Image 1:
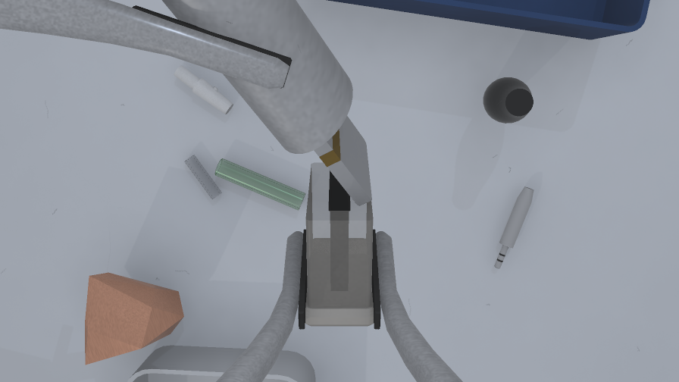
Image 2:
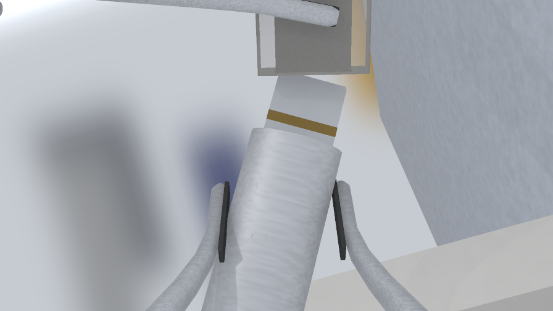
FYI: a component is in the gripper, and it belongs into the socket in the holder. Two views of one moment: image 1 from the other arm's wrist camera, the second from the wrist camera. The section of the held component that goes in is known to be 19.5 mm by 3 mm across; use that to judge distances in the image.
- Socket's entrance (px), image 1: (339, 188)
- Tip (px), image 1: (363, 173)
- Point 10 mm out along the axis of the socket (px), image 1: (339, 143)
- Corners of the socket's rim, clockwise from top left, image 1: (331, 170), (347, 170), (348, 209), (330, 209)
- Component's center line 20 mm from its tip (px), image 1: (311, 104)
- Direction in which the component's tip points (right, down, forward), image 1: [0.51, 0.64, 0.57]
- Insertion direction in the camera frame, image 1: [0.00, 0.91, 0.41]
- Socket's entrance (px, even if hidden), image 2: (313, 70)
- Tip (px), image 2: (313, 79)
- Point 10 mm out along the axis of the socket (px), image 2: (313, 106)
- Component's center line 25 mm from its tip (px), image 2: (291, 163)
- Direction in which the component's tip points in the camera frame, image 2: [0.25, -0.94, 0.21]
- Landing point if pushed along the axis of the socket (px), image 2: (313, 67)
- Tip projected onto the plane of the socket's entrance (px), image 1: (362, 188)
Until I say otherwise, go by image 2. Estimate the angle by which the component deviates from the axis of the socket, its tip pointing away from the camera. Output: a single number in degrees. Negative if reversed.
32
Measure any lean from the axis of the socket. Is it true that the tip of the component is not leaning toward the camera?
Yes
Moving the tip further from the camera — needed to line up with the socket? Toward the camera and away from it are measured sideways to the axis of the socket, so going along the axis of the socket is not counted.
No
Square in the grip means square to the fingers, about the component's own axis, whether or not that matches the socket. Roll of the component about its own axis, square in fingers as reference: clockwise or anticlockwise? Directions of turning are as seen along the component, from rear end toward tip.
Clockwise
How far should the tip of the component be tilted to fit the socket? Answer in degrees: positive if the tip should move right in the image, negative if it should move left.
-14°
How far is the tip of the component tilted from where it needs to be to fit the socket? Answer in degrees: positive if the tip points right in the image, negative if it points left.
+14°
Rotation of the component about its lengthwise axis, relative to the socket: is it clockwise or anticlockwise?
Clockwise
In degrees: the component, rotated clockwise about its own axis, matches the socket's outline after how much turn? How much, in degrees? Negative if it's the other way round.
-3
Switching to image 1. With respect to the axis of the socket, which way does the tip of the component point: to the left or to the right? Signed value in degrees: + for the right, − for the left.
31
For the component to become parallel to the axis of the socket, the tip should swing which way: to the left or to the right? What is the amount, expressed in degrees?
31° left
